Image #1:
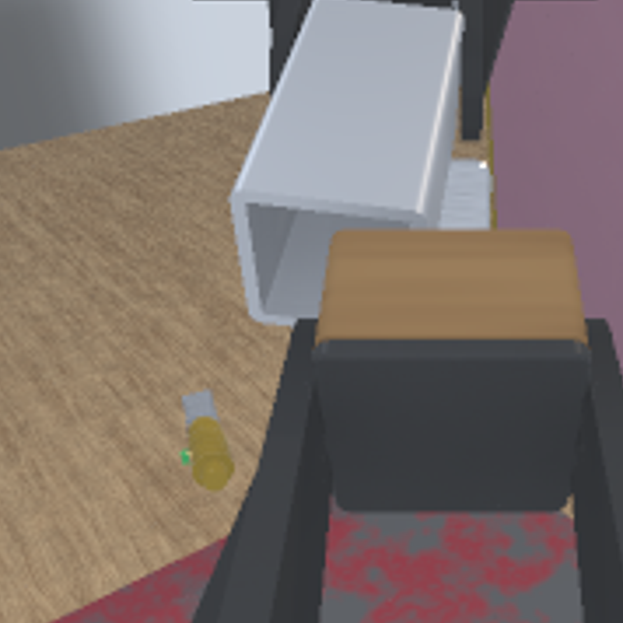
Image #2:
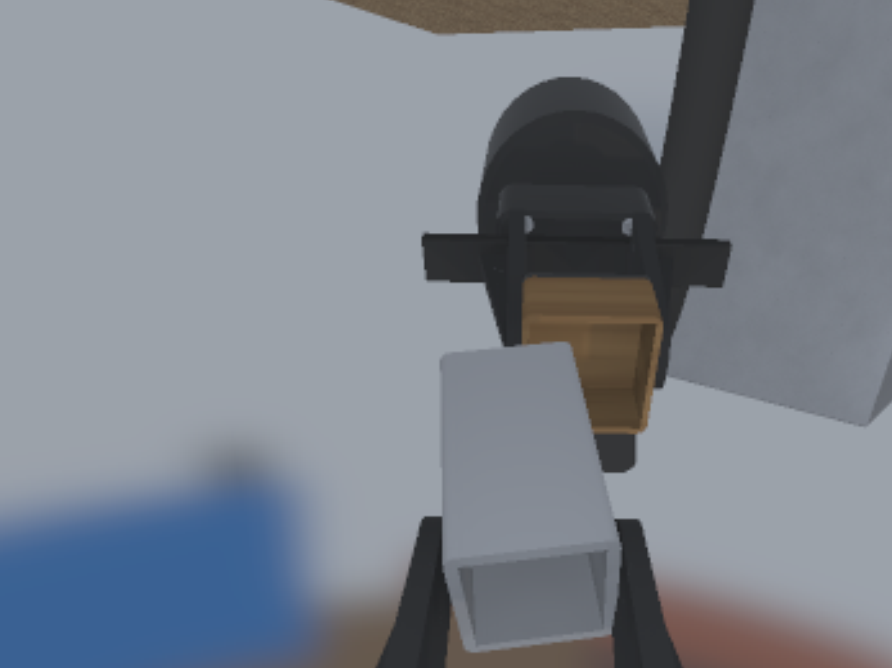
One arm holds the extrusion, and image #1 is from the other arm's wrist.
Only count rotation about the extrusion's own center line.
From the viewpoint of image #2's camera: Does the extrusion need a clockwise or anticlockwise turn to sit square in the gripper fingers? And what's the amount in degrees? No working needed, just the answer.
Clockwise, 4°
